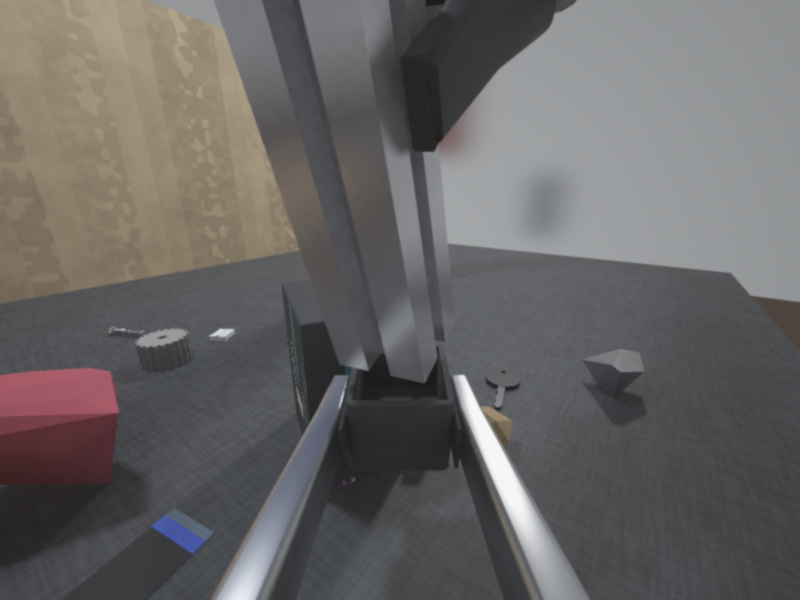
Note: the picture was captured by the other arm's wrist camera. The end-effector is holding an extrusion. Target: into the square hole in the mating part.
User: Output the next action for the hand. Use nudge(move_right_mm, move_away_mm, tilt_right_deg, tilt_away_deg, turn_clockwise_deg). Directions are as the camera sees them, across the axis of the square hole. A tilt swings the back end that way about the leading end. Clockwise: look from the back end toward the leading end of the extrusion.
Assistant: nudge(0.1, -0.1, 9, 6, -25)
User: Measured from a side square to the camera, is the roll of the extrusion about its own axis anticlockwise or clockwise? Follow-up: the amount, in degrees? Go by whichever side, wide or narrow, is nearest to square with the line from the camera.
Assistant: 32 degrees clockwise
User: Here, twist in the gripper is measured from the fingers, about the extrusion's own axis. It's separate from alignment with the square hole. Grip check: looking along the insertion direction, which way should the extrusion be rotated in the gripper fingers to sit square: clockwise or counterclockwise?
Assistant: Counterclockwise
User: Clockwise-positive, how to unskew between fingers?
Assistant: -3°
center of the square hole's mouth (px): (400, 369)
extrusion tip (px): (399, 342)
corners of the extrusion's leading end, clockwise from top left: (381, 312), (455, 322), (424, 383), (339, 364)
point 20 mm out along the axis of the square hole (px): (400, 320)
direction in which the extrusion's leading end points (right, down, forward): [0.16, 0.83, 0.53]
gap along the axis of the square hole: 11.5 mm
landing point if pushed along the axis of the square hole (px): (399, 369)
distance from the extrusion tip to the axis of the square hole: 0.2 mm
